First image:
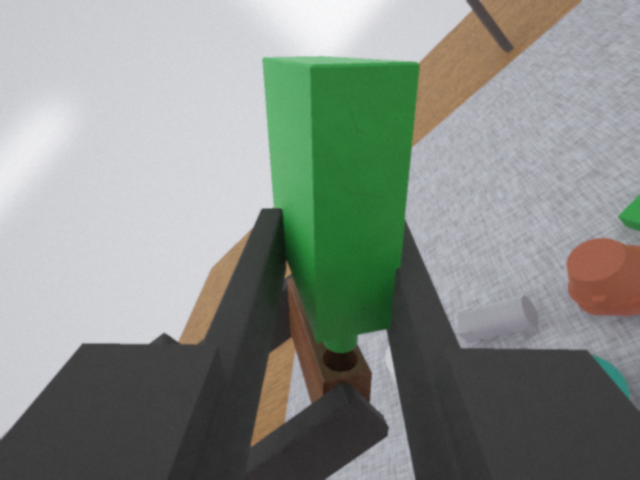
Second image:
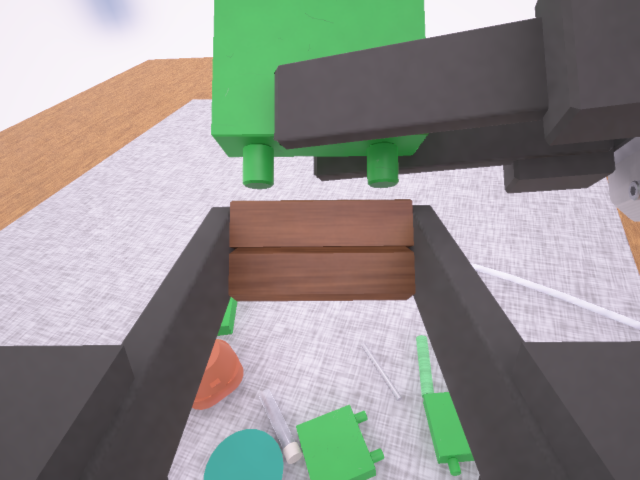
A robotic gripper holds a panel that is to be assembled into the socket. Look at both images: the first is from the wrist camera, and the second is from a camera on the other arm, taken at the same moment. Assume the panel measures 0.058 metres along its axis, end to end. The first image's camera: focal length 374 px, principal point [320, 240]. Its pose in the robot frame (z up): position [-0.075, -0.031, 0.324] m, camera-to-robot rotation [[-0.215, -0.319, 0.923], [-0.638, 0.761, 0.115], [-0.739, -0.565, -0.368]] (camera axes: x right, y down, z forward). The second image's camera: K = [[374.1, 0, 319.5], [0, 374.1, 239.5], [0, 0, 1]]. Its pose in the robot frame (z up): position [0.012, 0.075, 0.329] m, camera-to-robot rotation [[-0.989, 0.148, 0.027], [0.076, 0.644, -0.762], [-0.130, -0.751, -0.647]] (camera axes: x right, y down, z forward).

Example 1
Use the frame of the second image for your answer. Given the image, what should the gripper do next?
It's lined up and straight, so guide it straight in.

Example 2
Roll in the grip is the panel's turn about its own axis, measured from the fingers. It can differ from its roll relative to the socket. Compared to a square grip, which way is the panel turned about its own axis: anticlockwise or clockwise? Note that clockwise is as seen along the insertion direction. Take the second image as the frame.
anticlockwise

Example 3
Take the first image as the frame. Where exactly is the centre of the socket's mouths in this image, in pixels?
[322, 316]

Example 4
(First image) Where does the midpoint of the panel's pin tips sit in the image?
[322, 301]

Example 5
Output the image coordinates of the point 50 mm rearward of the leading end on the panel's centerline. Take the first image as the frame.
[319, 104]

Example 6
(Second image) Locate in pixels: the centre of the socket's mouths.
[321, 204]

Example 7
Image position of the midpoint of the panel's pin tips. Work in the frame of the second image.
[320, 185]

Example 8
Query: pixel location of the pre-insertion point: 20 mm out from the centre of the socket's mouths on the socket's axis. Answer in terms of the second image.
[320, 128]

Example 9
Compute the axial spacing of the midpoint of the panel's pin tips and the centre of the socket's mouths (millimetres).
5 mm

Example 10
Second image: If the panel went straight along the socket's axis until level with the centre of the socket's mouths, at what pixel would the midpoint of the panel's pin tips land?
[320, 204]

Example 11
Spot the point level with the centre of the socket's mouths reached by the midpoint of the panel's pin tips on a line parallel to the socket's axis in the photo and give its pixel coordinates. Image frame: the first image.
[322, 316]
